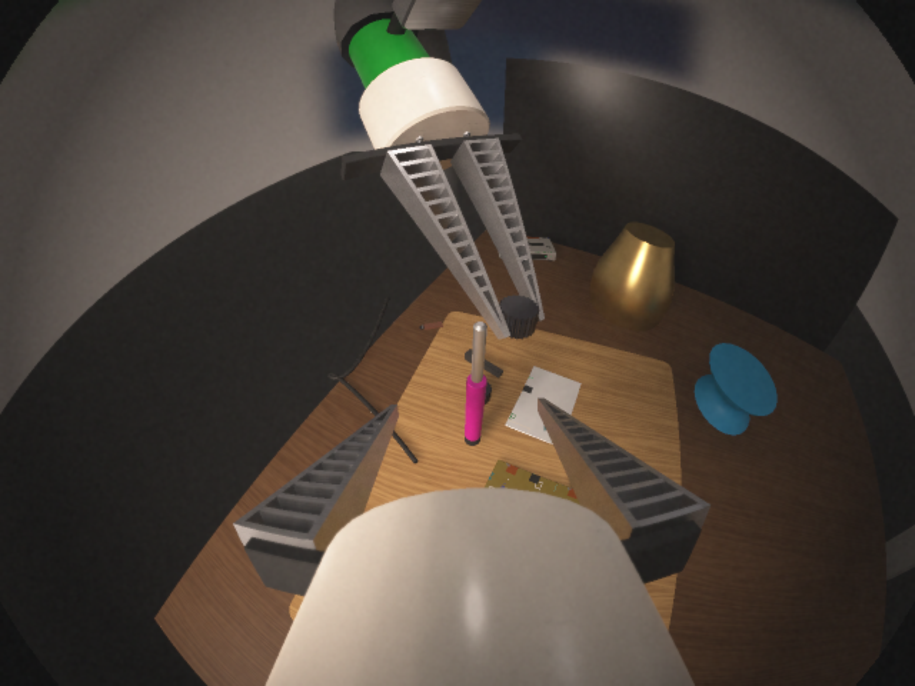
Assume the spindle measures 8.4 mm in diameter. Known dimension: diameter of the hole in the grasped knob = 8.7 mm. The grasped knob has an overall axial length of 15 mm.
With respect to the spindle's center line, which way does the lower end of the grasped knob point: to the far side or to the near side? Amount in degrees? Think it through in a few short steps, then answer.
If it were straight, the grasped knob would be seen about 49° from end-on
It's seen about 50° from end-on
Its top leans 50 - 49 = 1° to the far side, so its lower end points to the near side
=> near side, 1°
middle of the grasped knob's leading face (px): x=516, y=326
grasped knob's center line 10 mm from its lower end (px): x=518, y=313
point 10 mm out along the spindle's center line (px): x=481, y=311
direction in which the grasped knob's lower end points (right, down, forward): [-0.02, 0.72, 0.69]
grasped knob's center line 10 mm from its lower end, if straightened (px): x=518, y=313
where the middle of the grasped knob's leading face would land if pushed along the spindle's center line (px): x=516, y=326
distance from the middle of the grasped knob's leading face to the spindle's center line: 21.5 mm
